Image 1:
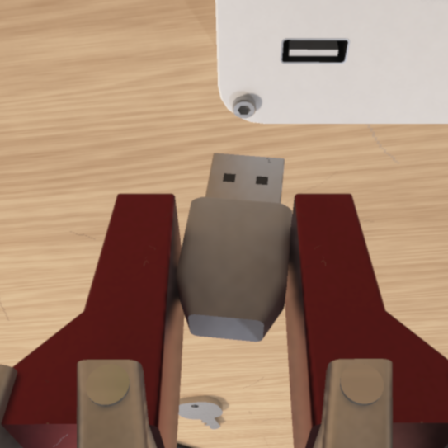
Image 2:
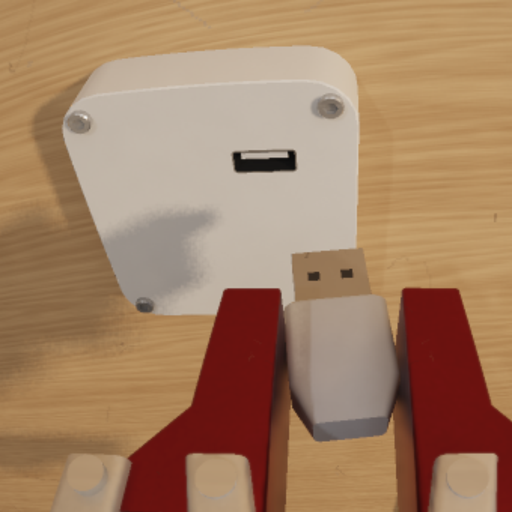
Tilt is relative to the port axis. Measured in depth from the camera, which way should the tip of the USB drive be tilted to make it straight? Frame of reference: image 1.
Toward the camera
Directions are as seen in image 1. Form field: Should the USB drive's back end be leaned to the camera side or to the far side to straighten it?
The back end should be leaned 2.2° to the far side.
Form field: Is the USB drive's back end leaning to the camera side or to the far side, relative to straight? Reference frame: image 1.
The back end leans 2.2° to the camera side.
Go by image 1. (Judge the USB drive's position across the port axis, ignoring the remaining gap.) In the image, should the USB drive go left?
No
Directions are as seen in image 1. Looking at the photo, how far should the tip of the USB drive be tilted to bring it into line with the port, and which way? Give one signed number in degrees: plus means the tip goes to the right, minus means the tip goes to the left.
-6.2°
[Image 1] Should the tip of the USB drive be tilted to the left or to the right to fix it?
The tip should be tilted to the left.
